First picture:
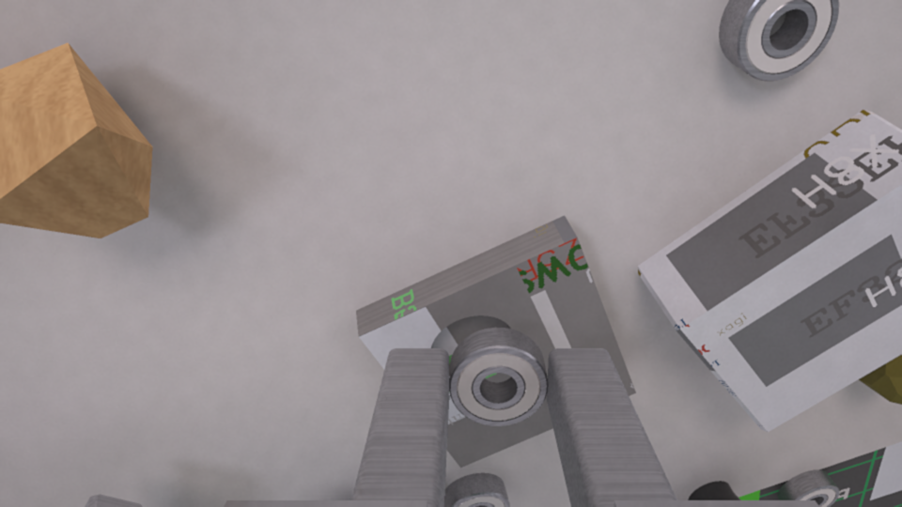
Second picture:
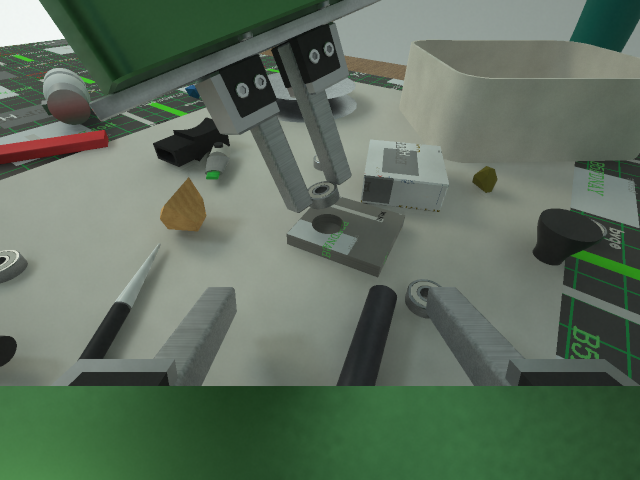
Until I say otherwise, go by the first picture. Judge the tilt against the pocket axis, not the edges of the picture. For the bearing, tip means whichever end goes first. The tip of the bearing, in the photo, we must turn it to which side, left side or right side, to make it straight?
left
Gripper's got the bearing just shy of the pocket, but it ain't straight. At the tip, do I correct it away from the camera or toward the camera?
Toward
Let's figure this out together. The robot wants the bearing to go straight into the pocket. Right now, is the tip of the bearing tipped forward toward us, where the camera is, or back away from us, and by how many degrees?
Back away from us, 14 degrees.
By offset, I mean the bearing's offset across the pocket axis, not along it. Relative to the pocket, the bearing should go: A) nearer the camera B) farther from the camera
B
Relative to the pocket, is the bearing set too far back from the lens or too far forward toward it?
Too far forward toward the lens, 5.5 mm.
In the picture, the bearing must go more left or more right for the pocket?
More left
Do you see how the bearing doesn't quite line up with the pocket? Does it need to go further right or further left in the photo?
It needs to go further left.
